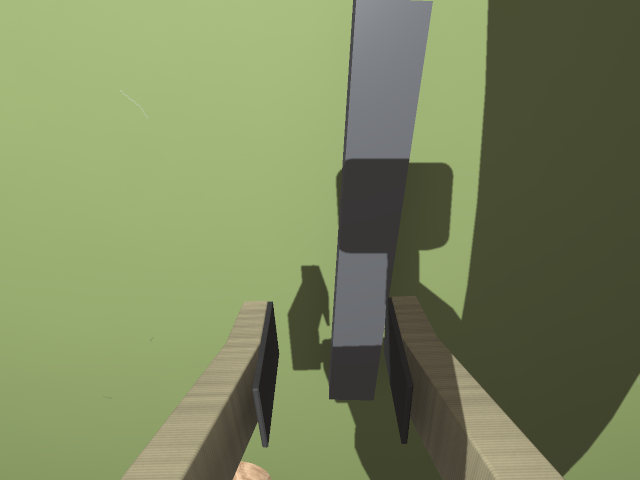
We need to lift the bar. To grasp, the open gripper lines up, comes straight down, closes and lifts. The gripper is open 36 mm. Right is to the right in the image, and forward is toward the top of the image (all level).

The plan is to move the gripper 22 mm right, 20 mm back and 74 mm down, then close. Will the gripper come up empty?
Yes.

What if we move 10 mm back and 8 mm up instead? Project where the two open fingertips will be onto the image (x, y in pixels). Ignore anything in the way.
(274, 366) and (384, 363)

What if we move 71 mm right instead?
(489, 328) and (598, 324)
